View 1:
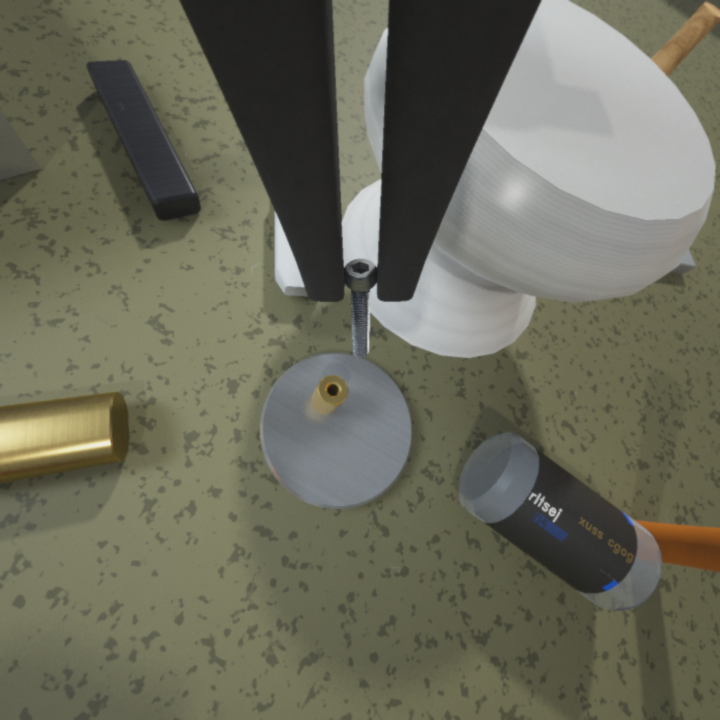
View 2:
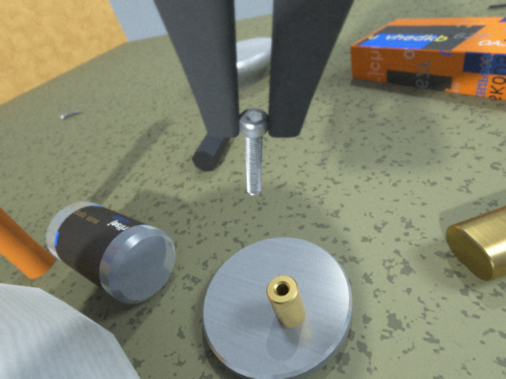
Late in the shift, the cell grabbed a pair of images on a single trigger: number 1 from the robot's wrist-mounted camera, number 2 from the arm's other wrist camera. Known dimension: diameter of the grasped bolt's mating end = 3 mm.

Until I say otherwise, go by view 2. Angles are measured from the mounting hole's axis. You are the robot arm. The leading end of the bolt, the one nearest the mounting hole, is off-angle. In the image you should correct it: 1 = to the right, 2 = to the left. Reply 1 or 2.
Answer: 1
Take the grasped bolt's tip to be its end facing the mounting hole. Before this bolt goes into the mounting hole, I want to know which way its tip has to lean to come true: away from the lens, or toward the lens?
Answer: Toward the lens
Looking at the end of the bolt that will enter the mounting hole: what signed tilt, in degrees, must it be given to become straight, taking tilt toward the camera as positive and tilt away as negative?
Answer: 18°
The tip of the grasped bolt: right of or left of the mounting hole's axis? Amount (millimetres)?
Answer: Right, 2 mm
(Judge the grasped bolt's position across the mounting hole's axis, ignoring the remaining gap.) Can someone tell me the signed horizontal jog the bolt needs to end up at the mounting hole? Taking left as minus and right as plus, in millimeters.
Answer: -2 mm
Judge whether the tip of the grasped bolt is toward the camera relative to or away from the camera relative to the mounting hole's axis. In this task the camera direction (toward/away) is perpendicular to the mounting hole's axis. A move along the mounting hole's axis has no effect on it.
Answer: Away
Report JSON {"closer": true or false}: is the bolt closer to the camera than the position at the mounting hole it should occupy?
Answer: {"closer": false}
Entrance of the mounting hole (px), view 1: (333, 389)
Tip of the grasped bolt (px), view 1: (360, 351)
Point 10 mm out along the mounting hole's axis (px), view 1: (341, 378)
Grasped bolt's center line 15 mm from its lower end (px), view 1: (360, 290)
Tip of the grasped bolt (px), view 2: (253, 189)
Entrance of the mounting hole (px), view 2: (281, 288)
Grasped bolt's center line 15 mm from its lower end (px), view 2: (253, 136)
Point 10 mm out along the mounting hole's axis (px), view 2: (273, 266)
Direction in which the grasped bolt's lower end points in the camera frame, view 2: [0.00, 0.59, 0.81]
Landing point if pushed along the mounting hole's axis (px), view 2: (285, 281)
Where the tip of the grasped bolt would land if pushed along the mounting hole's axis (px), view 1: (328, 395)
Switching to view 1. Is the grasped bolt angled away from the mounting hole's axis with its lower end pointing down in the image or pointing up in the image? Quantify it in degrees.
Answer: Down, 15°
